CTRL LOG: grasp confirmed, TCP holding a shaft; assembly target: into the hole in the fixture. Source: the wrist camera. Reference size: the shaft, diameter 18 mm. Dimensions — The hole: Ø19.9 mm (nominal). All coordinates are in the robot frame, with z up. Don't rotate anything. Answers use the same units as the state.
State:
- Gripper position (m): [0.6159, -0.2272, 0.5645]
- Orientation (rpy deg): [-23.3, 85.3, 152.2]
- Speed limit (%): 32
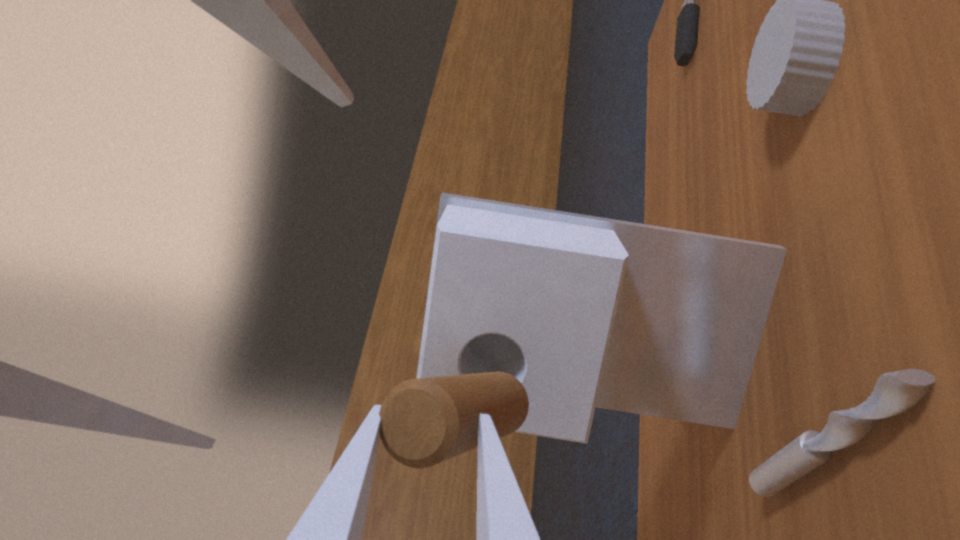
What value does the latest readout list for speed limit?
32%

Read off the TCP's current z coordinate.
0.5645 m

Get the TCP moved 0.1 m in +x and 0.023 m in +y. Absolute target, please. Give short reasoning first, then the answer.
Now at [0.6159, -0.2272, 0.5645]
Move by [0.1000, 0.0230, 0.0000]
x: 0.6159 + 0.1000 = 0.7159
y: -0.2272 + 0.0230 = -0.2042
z: 0.5645 + 0.0000 = 0.5645
Final answer: [0.7159, -0.2042, 0.5645]
